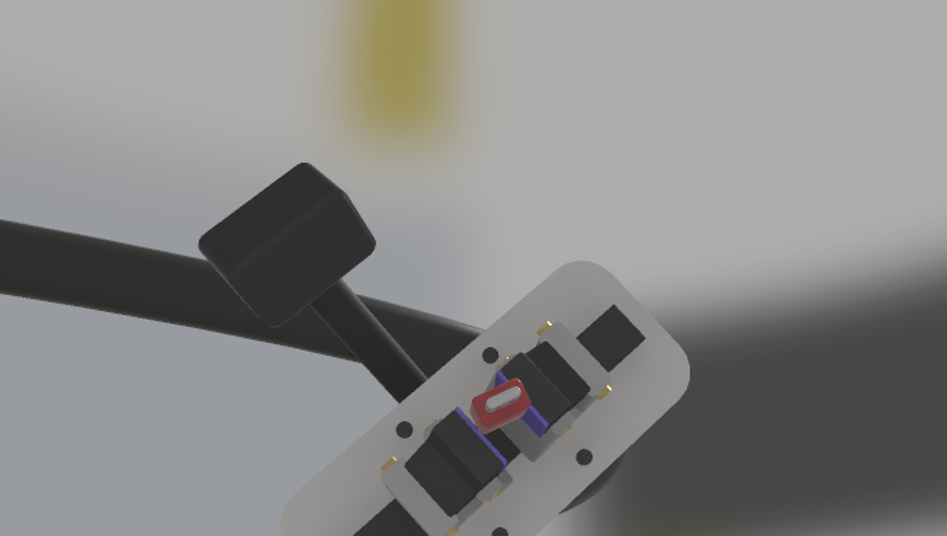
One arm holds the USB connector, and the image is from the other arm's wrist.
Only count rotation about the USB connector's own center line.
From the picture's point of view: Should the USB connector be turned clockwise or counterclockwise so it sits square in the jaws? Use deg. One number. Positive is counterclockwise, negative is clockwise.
16

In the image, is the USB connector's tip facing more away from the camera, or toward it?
Toward

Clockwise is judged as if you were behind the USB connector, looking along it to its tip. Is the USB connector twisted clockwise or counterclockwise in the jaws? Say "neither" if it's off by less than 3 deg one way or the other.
Counterclockwise

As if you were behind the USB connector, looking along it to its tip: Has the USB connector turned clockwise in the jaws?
No

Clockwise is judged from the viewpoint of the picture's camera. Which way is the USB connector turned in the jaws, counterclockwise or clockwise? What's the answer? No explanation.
Clockwise
